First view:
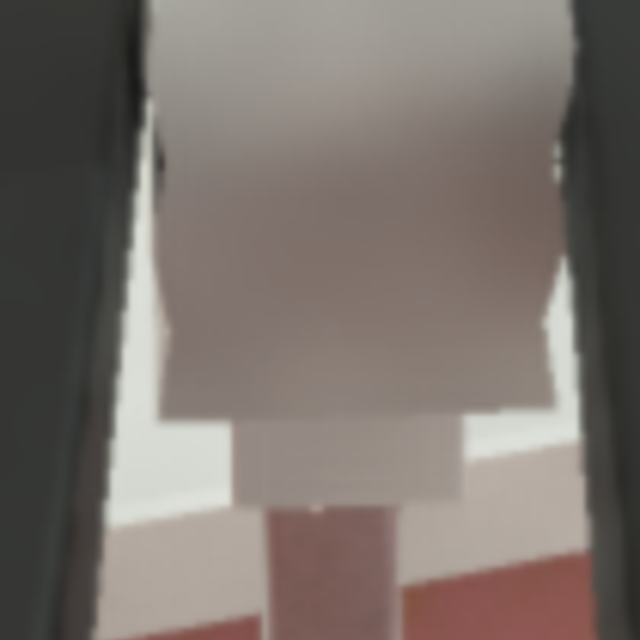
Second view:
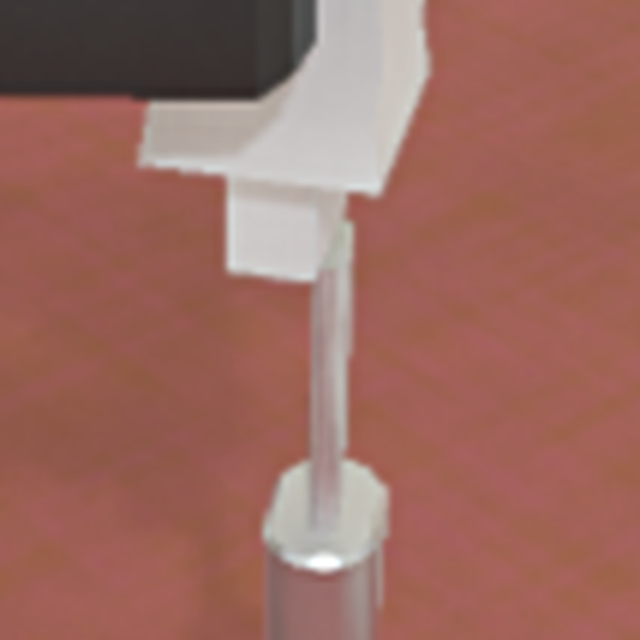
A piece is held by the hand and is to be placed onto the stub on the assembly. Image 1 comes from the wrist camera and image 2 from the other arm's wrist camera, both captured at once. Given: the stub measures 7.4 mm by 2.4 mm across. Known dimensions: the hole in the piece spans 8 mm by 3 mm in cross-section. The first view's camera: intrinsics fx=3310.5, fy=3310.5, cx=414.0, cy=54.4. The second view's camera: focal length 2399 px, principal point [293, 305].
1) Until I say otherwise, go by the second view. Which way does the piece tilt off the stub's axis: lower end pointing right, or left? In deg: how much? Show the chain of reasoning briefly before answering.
Lower end at [287, 238]
10 mm back along its center line: [288, 122]
If it were straight, that would be at [288, 122]
The difference has a component of 0.0 px right
At about 13.67 px/mm, that's 0.0 / 13.67 = 0.0 mm
Its top leans asin(0.0 / 10) = 0° that way
=> 0°
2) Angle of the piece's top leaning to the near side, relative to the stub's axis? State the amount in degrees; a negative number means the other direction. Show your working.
Lower end at [287, 238]
10 mm back along its center line: [288, 122]
If it were straight, that would be at [288, 122]
The difference has a component of 0.0 px to the far side
At about 6.55 px/mm, that's 0.0 / 6.55 = 0.0 mm
Its top leans asin(0.0 / 10) = 0° that way
=> 0
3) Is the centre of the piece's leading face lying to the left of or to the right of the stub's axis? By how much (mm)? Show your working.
Lower end at [287, 238], stub at [332, 242]
Gap along the axis ≈ 0.2 mm
Pushed straight on, it lands at [287, 240]
Its miss has a component of 45.5 px left
Scale that way ≈ 13.26 px/mm
Offset = 45.5 / 13.26 = 3.4 mm
=> left, 3.4 mm
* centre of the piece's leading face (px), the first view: [345, 466]
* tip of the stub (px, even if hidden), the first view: [332, 425]
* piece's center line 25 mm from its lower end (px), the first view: [349, 63]
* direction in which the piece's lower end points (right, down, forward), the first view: [-0.02, 0.83, 0.56]
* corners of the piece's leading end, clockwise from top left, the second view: [262, 195], [347, 206], [313, 285], [224, 273]
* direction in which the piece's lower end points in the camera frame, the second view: [-0.01, 0.84, 0.54]
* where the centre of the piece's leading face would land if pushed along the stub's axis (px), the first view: [345, 468]
